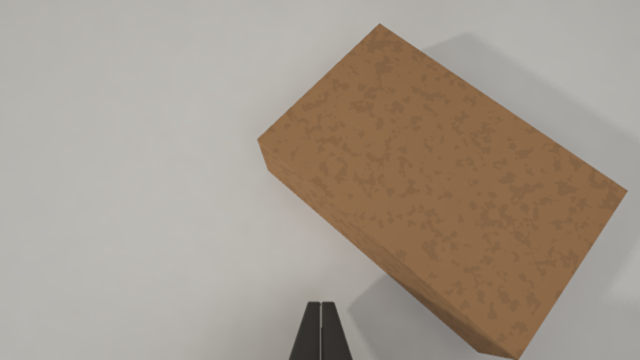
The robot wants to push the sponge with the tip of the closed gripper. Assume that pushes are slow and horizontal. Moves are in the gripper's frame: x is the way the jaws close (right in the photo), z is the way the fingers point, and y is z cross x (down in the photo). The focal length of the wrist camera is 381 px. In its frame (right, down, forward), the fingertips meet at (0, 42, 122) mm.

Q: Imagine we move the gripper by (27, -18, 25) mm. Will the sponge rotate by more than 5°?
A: No

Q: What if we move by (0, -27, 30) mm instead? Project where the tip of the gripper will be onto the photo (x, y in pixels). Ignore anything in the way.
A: (321, 188)
